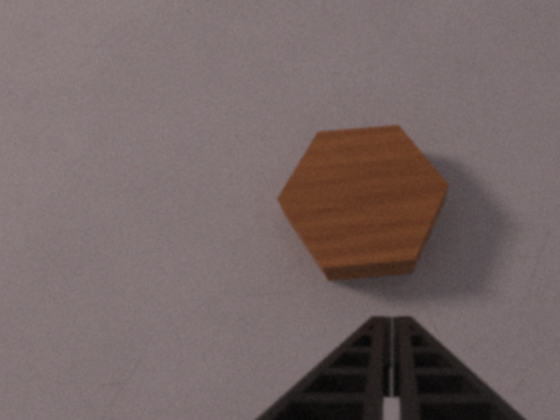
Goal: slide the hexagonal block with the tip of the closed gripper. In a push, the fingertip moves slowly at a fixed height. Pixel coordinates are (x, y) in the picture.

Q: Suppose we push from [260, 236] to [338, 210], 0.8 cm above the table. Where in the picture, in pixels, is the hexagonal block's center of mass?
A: [364, 201]

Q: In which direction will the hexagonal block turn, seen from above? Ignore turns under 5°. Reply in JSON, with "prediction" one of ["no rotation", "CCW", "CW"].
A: {"prediction": "no rotation"}
